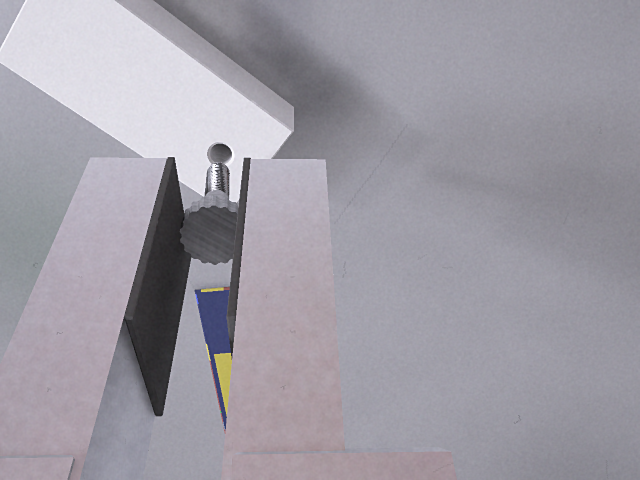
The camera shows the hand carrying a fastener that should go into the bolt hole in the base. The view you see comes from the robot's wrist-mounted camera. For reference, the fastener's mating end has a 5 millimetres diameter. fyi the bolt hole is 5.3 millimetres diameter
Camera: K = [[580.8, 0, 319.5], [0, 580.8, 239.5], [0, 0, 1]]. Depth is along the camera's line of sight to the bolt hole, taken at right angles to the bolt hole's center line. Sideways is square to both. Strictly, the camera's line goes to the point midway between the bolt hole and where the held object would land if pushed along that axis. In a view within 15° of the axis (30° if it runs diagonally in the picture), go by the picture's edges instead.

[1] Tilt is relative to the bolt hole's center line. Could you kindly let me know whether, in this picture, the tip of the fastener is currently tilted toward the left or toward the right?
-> The tip is tilted toward the left.

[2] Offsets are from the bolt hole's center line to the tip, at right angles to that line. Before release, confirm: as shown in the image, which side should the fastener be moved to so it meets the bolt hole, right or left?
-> Left
